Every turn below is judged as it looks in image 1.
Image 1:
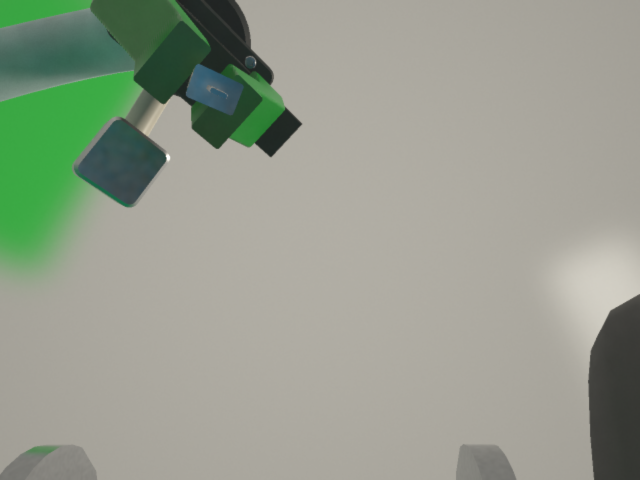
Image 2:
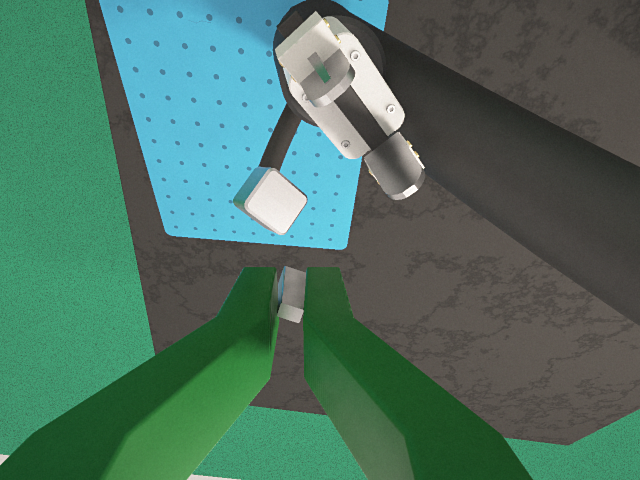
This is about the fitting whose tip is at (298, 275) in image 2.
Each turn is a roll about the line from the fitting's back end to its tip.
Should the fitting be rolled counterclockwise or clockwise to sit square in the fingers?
Clockwise
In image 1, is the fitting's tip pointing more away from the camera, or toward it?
Toward
